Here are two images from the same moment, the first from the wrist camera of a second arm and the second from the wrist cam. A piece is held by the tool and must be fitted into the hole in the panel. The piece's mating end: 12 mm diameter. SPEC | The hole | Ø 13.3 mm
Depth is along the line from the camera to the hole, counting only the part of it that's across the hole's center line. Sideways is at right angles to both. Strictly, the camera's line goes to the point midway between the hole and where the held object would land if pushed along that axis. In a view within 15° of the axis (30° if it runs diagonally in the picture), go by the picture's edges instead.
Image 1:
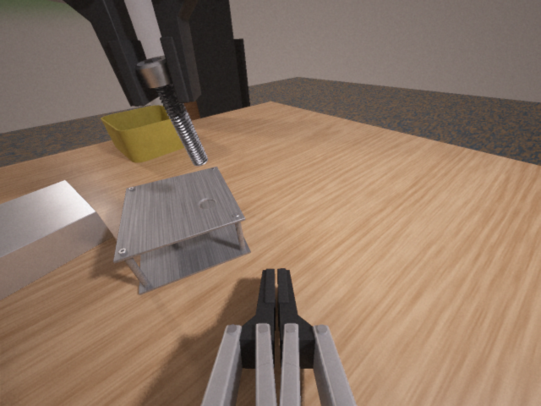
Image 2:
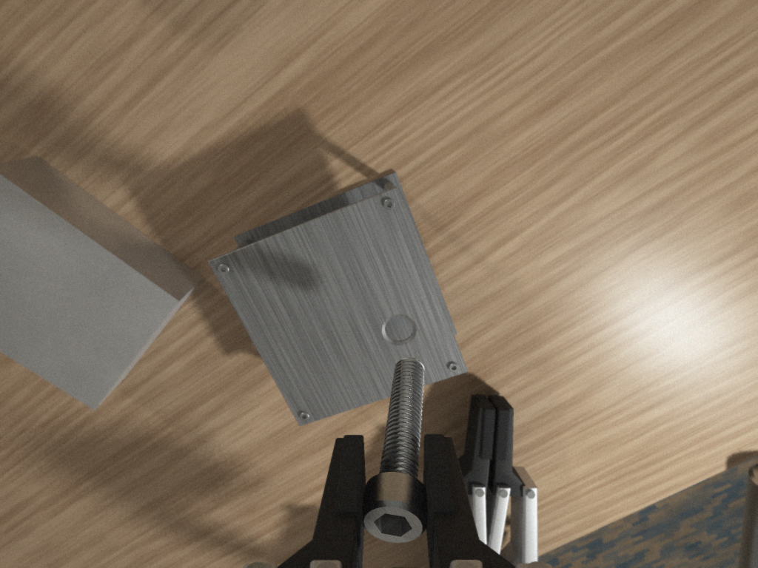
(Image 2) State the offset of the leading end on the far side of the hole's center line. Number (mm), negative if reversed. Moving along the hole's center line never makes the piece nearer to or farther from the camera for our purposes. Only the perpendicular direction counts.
-2.1
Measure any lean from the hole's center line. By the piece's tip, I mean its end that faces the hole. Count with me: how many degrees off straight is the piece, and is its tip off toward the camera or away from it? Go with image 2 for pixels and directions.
9 degrees, toward the camera.
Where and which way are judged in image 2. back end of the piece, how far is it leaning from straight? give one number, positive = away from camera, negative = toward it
+9°
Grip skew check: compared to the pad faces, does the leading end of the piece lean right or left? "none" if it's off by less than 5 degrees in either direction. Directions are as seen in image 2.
right
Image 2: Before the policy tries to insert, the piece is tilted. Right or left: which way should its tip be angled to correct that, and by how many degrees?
Left, 7 degrees
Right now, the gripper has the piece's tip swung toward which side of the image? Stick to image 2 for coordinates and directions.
Right
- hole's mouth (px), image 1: (207,203)
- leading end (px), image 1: (200,161)
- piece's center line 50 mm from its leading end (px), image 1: (167,91)
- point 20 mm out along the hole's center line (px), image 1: (201,183)
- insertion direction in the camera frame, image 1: [0.05, 0.79, 0.61]
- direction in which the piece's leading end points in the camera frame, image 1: [0.15, 0.67, 0.72]
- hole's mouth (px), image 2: (399,330)
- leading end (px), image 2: (409,368)
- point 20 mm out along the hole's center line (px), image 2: (400,351)
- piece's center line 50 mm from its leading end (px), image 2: (398,477)
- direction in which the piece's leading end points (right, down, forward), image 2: [0.13, -0.51, 0.85]
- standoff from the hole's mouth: 37.0 mm
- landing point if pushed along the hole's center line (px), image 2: (406,325)
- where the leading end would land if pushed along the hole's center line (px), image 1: (211,201)
